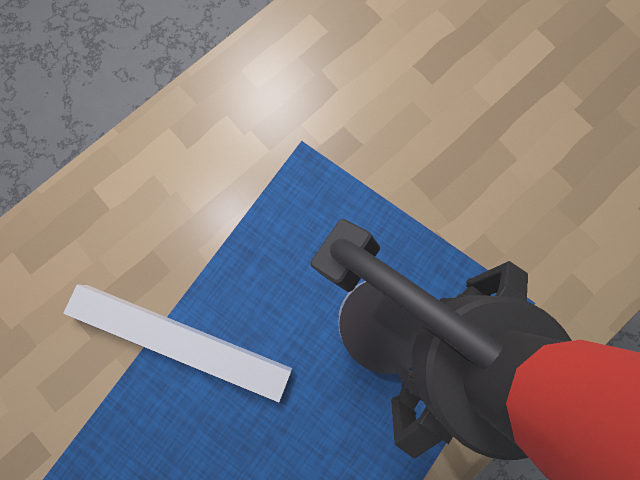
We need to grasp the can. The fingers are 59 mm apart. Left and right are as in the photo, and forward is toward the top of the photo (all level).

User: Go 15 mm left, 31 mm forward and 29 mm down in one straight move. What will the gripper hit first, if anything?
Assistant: The can
